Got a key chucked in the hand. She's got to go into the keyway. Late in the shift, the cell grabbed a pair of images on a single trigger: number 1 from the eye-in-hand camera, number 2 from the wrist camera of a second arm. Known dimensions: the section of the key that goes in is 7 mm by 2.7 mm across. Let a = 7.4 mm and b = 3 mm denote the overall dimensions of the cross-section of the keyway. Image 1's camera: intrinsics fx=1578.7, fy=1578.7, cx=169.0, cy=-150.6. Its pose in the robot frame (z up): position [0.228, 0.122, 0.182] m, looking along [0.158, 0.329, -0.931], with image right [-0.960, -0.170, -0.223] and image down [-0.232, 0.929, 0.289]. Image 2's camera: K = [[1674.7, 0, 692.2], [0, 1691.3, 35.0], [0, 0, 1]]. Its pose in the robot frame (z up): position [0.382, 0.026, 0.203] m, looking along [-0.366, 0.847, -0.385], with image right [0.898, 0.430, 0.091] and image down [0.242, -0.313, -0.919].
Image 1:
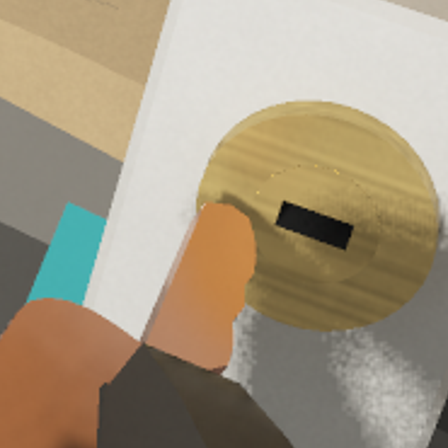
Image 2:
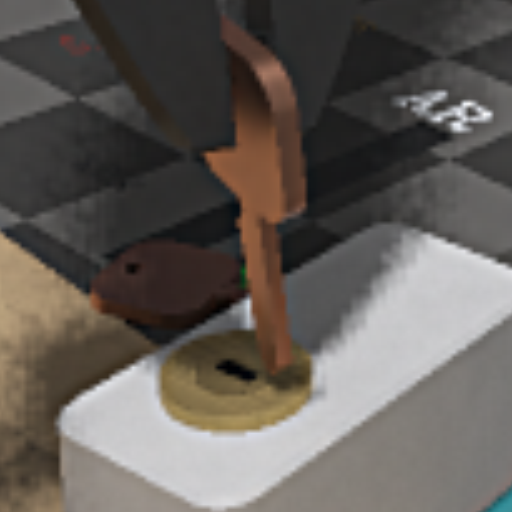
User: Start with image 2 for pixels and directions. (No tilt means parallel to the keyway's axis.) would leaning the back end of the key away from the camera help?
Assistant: yes
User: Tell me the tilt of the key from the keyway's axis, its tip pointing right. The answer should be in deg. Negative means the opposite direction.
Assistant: 5.5
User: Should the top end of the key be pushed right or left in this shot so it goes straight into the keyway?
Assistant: Right.
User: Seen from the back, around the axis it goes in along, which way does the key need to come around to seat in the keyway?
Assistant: Counterclockwise
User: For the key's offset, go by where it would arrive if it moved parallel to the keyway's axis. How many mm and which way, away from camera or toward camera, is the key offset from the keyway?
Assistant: 4.9 mm toward the camera.
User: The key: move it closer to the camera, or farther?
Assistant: Farther
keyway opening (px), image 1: (314, 225)
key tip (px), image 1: (232, 221)
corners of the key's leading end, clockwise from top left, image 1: (231, 204), (248, 217), (233, 237), (215, 225)
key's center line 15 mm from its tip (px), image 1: (207, 288)
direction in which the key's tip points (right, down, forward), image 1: [0.18, -0.17, 0.97]
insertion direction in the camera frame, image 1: [0.22, -0.29, 0.93]
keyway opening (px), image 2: (237, 371)
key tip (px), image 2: (276, 368)
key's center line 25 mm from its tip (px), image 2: (259, 238)
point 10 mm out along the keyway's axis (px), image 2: (236, 317)
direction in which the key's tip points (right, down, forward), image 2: [-0.02, 0.87, 0.49]
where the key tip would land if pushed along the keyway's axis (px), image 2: (276, 386)
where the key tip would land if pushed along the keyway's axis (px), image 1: (238, 204)
